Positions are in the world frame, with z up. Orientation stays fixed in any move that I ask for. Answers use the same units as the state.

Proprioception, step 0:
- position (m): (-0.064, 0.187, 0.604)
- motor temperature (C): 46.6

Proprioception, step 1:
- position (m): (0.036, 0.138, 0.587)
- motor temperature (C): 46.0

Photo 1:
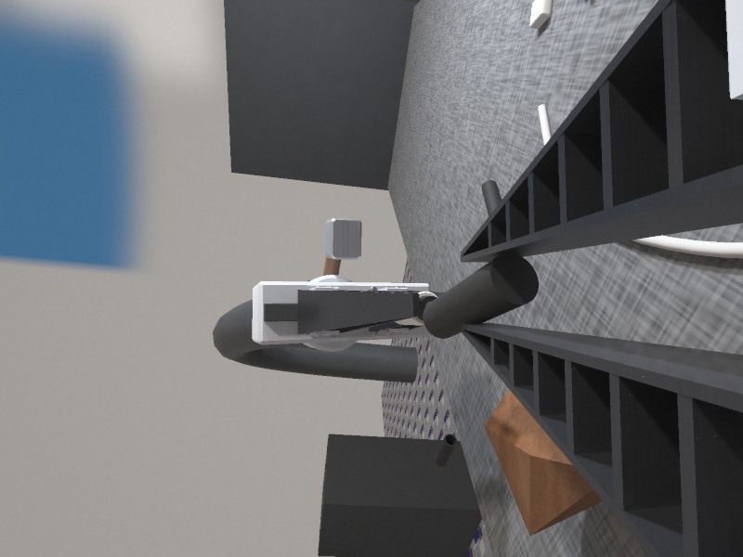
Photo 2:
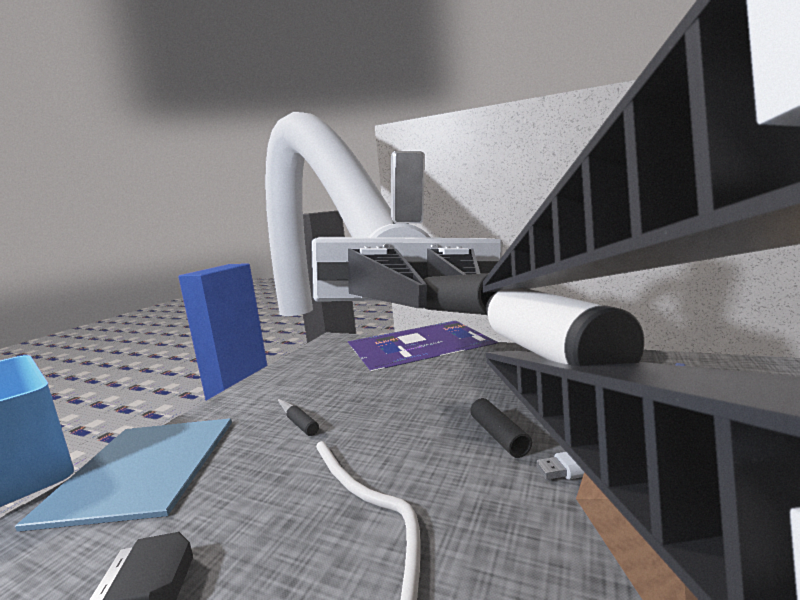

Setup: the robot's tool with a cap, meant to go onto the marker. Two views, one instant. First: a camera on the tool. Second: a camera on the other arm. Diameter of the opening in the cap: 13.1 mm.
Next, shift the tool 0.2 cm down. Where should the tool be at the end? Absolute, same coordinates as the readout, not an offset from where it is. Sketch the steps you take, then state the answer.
Now at (0.036, 0.138, 0.587)
Move by (0.000, 0.000, -0.002)
x: 0.036 + 0.000 = 0.036
y: 0.138 + 0.000 = 0.138
z: 0.587 - 0.002 = 0.585
Final answer: (0.036, 0.138, 0.585)
